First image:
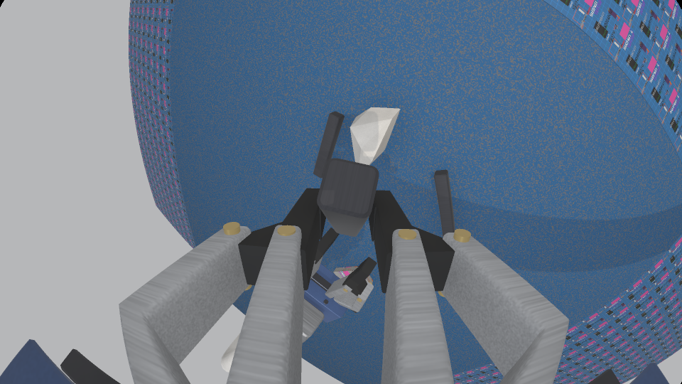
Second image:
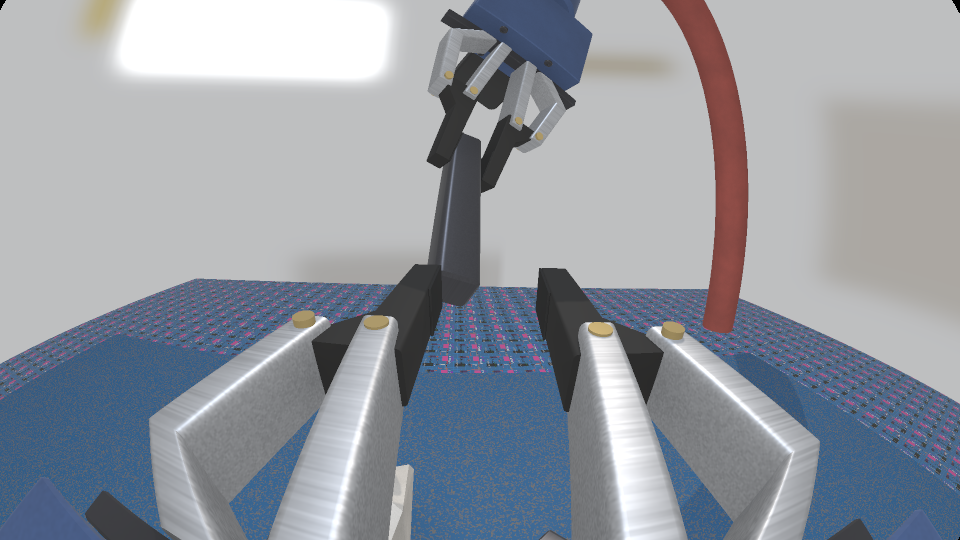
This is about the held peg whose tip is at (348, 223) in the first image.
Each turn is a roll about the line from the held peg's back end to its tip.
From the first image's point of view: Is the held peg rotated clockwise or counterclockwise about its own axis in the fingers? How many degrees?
clockwise, 11.5 deg

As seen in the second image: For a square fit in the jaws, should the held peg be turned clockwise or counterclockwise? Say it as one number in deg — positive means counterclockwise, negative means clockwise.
-11.5

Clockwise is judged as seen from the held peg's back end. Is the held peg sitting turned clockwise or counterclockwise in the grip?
clockwise
